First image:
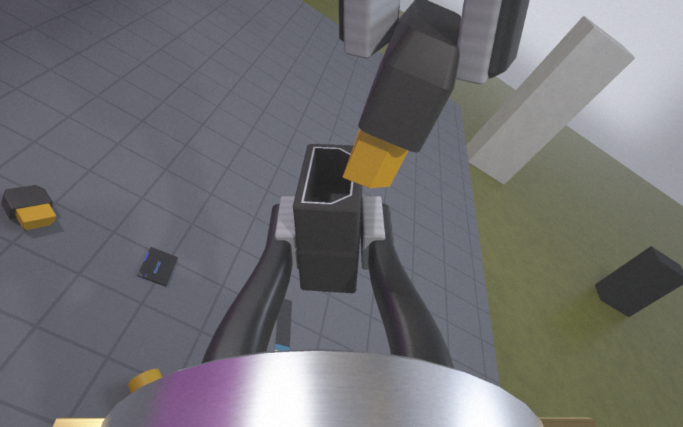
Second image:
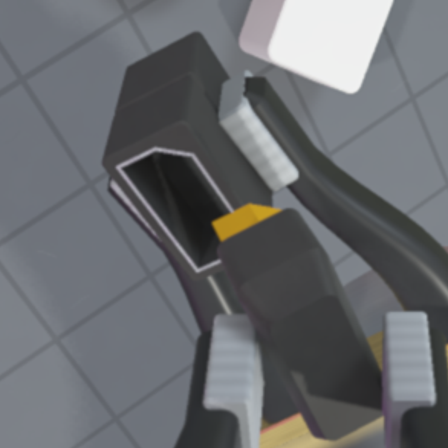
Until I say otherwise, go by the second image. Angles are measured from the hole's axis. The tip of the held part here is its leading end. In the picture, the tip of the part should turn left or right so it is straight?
right
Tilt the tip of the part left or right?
Right
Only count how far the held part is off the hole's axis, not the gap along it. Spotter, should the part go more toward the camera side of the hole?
Yes
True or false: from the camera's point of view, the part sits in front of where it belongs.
False
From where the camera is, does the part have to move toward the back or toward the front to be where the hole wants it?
front
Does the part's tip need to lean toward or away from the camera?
It needs to lean toward the camera.
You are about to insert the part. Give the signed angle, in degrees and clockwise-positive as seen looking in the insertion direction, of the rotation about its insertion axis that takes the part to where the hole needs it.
-7°
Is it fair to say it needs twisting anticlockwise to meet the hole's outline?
Yes
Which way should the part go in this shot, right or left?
It should go left.
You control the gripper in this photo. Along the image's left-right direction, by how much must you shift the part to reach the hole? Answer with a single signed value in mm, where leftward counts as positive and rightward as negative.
+14.0 mm
